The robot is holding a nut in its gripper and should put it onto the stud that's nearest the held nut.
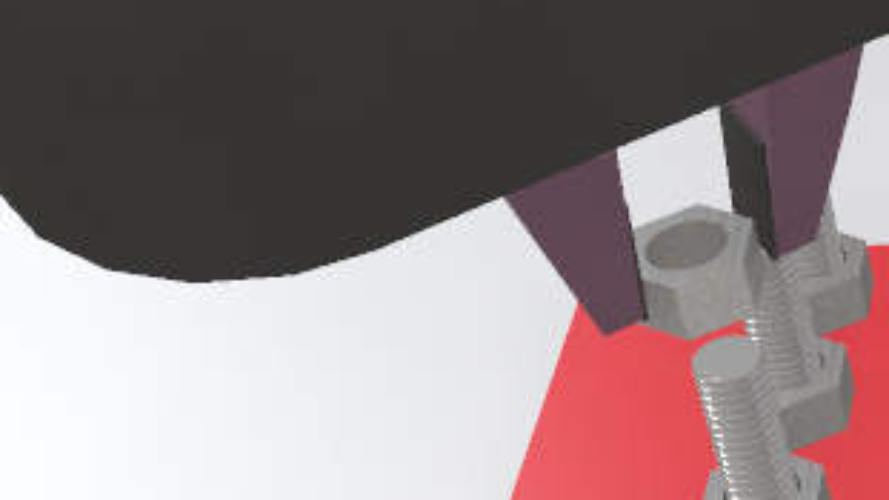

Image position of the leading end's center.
(701, 298)

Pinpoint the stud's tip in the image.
(727, 357)

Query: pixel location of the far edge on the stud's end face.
(721, 336)

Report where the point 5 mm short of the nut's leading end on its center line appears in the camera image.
(692, 267)

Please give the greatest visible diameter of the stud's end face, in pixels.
74

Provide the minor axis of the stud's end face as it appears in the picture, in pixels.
44

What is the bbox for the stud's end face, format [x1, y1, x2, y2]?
[691, 334, 763, 380]

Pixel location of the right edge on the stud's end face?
(763, 348)

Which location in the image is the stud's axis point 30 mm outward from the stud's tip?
(677, 166)

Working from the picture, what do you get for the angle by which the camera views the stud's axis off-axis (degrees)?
53.3

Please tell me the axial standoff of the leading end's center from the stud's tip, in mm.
8.0

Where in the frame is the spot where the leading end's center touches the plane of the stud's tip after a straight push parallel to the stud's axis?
(714, 346)

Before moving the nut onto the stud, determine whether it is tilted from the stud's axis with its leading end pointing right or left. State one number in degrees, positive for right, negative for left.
1.2

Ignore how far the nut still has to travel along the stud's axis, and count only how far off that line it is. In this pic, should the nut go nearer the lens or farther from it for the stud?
Nearer

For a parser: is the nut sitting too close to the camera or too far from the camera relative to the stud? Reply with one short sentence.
It is too far from the camera.
